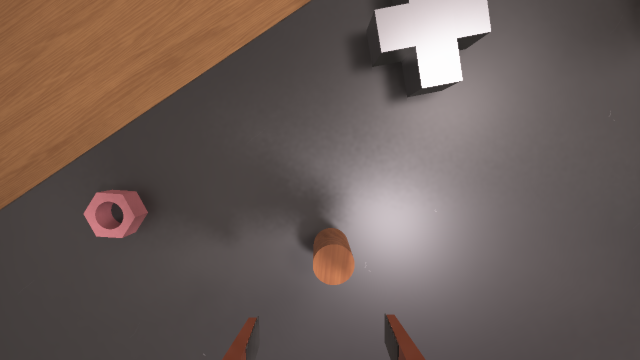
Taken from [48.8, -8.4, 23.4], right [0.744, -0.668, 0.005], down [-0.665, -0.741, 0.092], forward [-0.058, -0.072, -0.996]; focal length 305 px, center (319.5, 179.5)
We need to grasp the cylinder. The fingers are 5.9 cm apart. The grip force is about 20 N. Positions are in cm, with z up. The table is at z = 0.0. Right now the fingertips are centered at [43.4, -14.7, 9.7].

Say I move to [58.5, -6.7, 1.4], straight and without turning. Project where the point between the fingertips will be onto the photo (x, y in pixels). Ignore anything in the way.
[406, 39]

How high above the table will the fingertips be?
1.4 cm

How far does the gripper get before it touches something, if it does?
About 14.6 cm

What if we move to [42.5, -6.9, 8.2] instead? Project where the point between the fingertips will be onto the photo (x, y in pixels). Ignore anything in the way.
[204, 213]

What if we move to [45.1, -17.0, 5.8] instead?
[367, 299]
